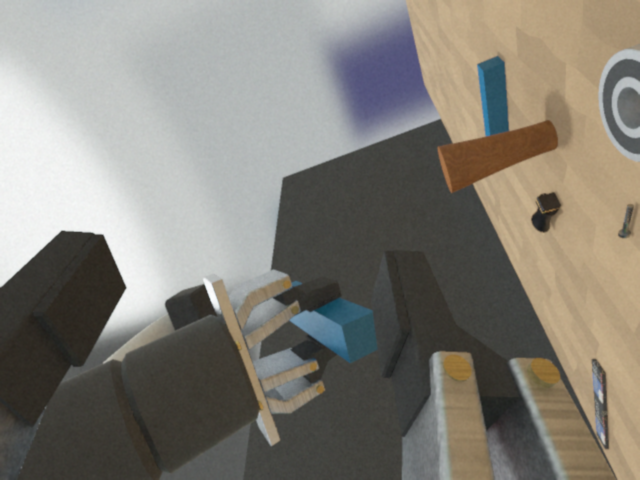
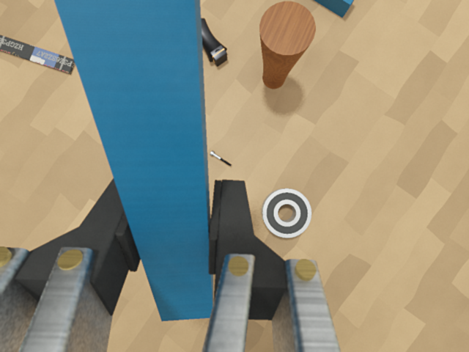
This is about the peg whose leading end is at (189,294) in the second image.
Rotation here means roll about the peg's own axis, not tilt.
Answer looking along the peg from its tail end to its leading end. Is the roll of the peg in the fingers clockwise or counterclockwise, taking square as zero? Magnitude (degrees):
4° counterclockwise
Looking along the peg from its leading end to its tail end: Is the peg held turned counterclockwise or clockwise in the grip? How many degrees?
4° clockwise
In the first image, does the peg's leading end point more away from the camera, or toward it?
Toward
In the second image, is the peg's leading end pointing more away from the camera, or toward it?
Away
